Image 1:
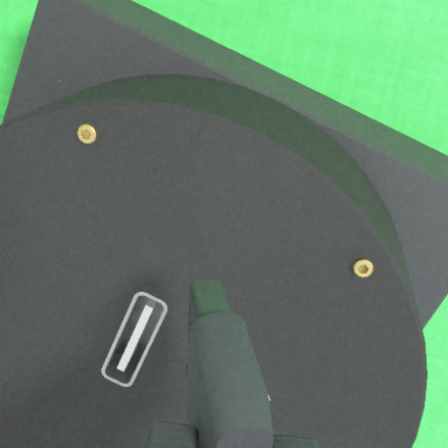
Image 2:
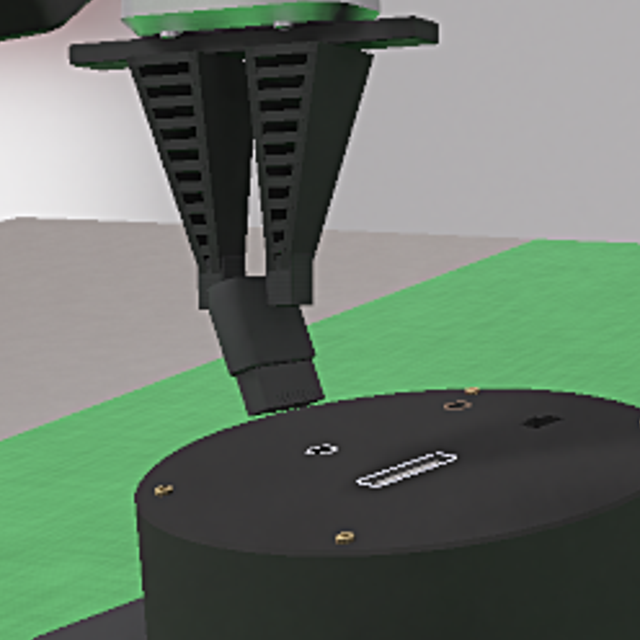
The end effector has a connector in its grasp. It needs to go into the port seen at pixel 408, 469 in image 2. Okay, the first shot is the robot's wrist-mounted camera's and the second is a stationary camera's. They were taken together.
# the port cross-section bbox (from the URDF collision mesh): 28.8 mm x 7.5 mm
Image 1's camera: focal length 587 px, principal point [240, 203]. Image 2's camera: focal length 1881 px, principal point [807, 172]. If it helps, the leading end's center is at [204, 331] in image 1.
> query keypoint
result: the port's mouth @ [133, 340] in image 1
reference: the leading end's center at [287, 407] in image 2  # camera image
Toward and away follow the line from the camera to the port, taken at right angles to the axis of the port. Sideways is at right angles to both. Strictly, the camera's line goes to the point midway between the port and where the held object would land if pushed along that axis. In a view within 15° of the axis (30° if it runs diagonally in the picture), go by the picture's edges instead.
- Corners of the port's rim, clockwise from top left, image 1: [139, 293], [165, 305], [127, 385], [103, 373]
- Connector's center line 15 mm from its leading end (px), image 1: [217, 385]
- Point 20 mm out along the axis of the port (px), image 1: [106, 388]
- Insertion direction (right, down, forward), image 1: [0.15, -0.34, 0.93]
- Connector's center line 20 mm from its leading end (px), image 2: [264, 337]
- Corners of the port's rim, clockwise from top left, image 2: [358, 481], [437, 453], [455, 457], [377, 486]
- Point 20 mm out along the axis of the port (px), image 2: [403, 399]
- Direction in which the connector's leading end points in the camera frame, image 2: [0.34, 0.93, -0.12]
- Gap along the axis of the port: 22.4 mm
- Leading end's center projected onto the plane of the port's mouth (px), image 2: [293, 489]
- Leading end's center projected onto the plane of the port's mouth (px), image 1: [222, 282]
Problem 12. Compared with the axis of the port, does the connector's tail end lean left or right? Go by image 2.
Left
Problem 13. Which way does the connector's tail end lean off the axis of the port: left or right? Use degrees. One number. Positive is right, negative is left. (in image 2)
-14
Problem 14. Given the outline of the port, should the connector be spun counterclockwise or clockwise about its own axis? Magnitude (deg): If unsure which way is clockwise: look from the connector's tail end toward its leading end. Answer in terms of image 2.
21 deg clockwise
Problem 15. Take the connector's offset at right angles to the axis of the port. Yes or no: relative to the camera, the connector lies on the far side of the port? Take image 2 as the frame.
No
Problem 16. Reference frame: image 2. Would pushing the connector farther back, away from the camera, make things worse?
No
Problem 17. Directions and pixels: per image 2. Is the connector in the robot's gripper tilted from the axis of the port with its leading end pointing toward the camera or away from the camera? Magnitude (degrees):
20 deg toward
